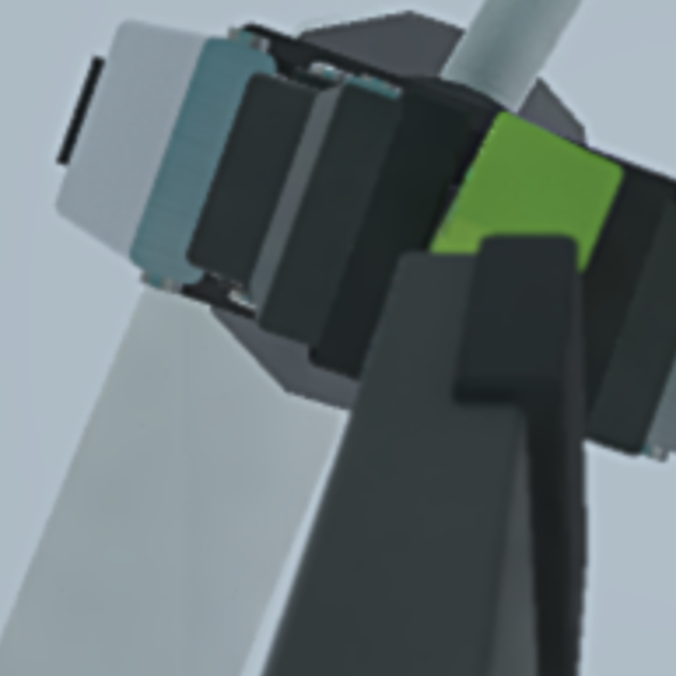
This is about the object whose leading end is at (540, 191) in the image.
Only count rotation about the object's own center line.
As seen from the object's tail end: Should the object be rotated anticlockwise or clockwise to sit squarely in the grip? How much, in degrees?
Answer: 6° clockwise
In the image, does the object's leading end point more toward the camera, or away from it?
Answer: toward
